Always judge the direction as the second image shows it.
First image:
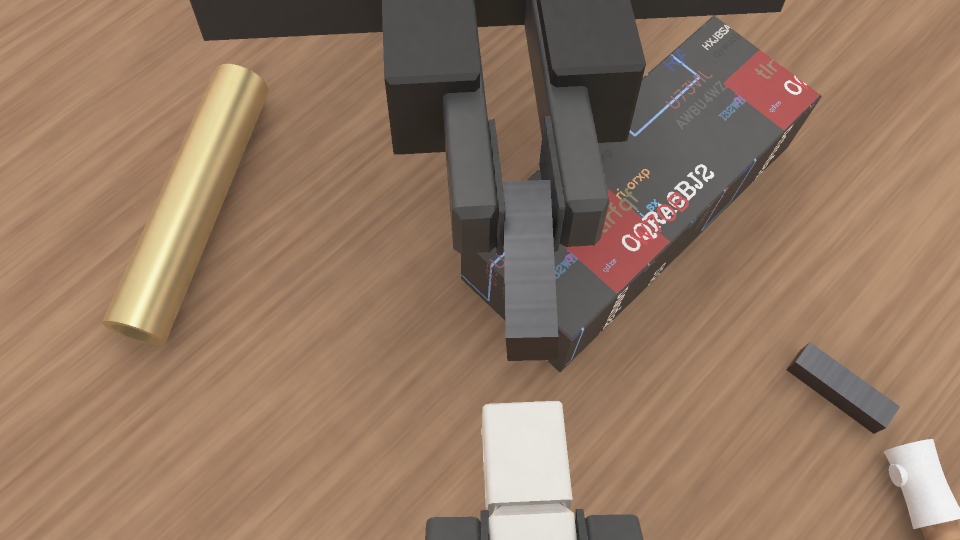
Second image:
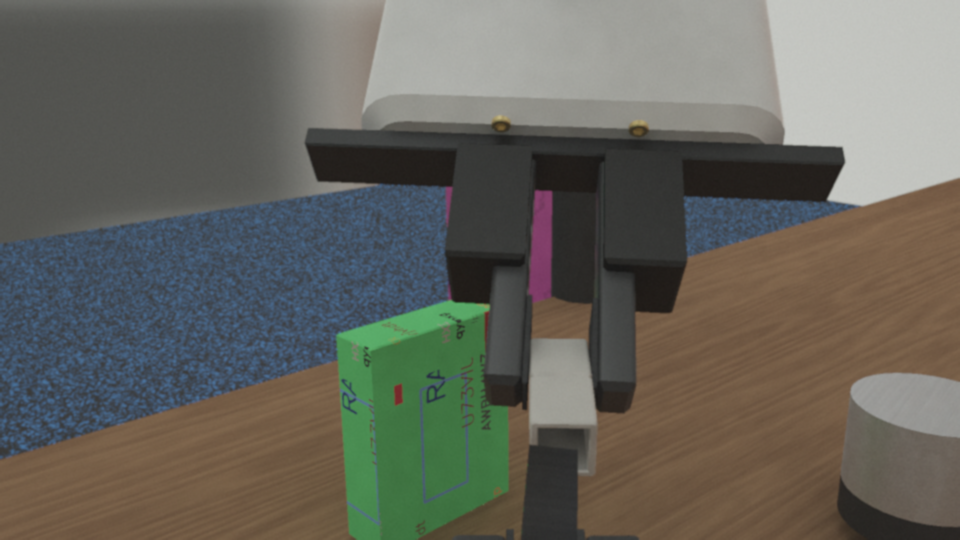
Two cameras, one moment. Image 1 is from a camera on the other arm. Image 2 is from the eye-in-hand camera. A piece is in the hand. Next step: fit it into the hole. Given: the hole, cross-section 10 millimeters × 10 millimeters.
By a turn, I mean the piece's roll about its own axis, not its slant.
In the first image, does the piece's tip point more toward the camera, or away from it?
Toward

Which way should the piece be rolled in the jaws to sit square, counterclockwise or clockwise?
Counterclockwise

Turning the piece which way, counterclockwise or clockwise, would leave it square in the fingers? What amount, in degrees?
4 deg counterclockwise
